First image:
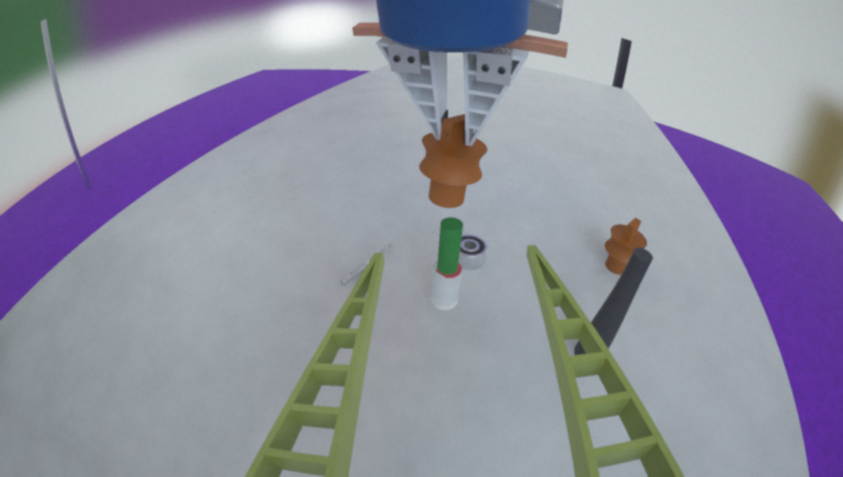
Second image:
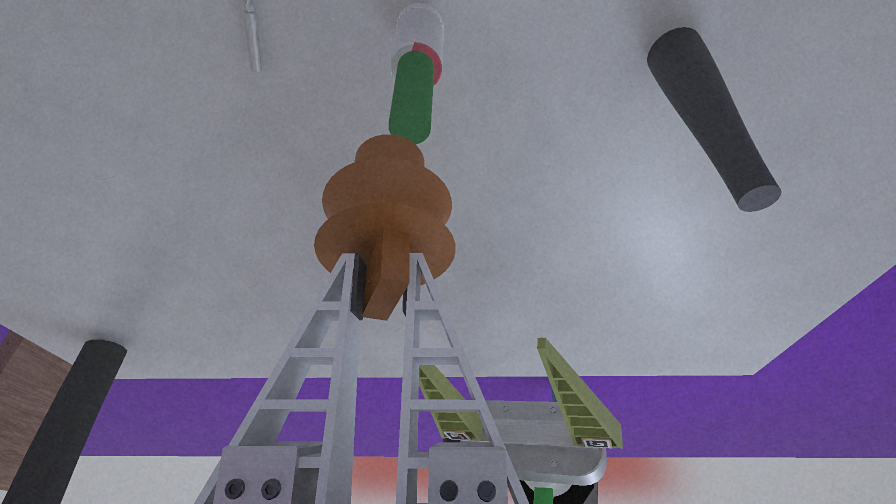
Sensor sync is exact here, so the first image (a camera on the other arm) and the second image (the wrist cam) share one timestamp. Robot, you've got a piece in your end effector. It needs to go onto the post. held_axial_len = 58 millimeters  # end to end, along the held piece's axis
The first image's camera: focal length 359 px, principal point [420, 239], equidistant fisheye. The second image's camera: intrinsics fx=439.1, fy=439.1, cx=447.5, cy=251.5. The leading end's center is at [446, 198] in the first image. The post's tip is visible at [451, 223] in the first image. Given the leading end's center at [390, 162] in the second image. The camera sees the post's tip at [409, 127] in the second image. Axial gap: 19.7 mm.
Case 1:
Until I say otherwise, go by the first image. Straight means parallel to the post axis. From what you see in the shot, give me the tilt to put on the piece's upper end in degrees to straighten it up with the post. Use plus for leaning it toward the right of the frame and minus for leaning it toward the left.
-3.9°
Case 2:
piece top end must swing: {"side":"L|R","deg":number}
{"side":"L","deg":3.9}
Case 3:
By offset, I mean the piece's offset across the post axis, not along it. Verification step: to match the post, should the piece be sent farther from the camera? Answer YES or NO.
NO
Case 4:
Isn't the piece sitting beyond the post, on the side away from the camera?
Yes
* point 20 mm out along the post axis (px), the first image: [454, 199]
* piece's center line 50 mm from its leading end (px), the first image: [456, 130]
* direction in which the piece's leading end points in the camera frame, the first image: [-0.10, 0.77, 0.63]
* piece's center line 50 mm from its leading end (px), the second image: [385, 277]
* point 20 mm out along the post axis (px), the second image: [405, 162]
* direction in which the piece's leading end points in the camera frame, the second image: [-0.05, -0.78, 0.62]
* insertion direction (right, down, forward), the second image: [0.01, -0.79, 0.61]
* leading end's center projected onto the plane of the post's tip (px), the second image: [394, 128]
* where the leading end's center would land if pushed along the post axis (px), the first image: [444, 221]
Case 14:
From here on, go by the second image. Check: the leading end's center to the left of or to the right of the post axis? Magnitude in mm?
left, 5.5 mm
